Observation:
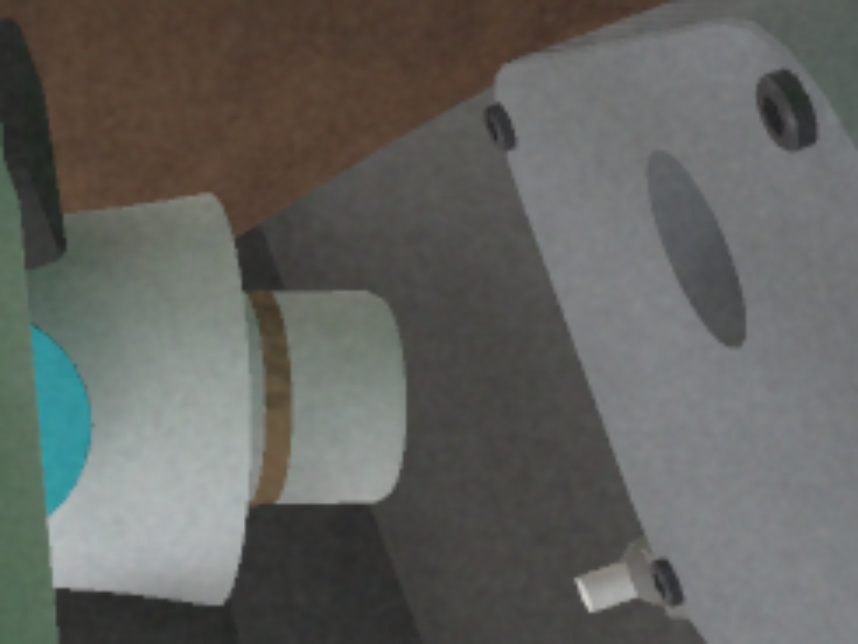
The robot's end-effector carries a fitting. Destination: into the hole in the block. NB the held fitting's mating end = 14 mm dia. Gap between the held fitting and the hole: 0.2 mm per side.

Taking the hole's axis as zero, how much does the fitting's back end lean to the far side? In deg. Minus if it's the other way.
-10
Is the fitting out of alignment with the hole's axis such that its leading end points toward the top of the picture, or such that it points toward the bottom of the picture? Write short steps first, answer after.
Leading end at (378,396)
20 mm back along its center line: (79,399)
If it were straight, that would be at (96,498)
The difference has a component of 97.7 px toward the top of the picture
At about 15.12 px/mm, that's 97.7 / 15.12 = 6.5 mm
Its back end leans asin(6.5 / 20) = 19° that way, so its leading end points toward the bottom of the picture
=> Down
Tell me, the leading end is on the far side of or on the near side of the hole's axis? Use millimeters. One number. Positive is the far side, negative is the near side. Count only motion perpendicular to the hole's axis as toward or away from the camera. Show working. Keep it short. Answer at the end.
Leading end at (378,396), hole at (694,249)
Gap along the axis ≈ 23.8 mm
Pushed straight in, it lands at (720,272)
Its miss has a component of 15.0 px to the near side
Scale that way ≈ 4.26 px/mm
Offset = 15.0 / 4.26 = 3.5 mm
=> -3.5
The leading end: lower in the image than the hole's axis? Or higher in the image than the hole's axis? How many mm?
Lower, 2.0 mm
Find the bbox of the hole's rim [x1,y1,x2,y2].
[646, 150, 746, 349]
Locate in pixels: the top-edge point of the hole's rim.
(653,150)
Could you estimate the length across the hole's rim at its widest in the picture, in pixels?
215 px
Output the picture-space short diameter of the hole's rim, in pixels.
60 px
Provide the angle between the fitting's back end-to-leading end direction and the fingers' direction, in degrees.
87 degrees
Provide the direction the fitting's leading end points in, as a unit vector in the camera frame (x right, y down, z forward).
[1.00, -0.01, 0.07]
